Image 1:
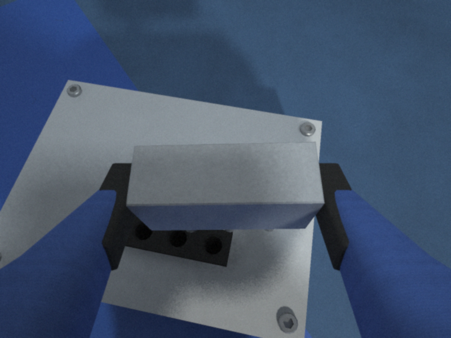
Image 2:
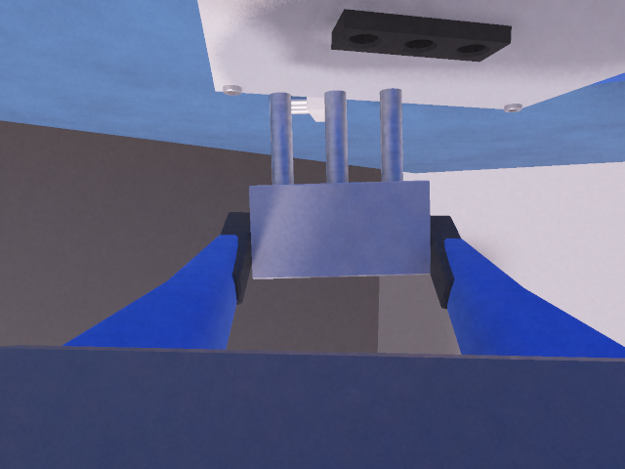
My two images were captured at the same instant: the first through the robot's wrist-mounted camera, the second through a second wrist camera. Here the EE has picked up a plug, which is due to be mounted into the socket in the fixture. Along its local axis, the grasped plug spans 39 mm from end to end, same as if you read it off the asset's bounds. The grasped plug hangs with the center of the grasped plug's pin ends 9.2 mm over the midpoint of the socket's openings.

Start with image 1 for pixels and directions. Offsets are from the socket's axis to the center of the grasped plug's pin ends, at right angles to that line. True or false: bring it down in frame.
True

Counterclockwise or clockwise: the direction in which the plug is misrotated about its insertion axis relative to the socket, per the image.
counterclockwise

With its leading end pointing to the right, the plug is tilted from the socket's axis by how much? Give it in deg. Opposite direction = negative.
3

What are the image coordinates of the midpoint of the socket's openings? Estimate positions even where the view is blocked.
(177, 237)

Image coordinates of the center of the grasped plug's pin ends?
(230, 224)

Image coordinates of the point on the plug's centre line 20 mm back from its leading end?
(227, 203)

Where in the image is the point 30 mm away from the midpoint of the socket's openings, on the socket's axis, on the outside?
(160, 211)

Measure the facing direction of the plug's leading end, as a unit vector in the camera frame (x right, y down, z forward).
[0.05, 0.42, 0.91]

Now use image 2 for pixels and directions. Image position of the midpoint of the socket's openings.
(418, 46)

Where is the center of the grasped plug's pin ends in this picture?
(335, 93)

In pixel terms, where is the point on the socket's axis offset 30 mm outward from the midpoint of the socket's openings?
(414, 190)

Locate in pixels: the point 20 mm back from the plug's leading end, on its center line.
(337, 185)

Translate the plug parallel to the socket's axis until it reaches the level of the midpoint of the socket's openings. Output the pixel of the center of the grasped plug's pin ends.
(336, 49)

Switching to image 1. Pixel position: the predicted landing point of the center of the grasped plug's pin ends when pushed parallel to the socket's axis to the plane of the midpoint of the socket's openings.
(229, 231)
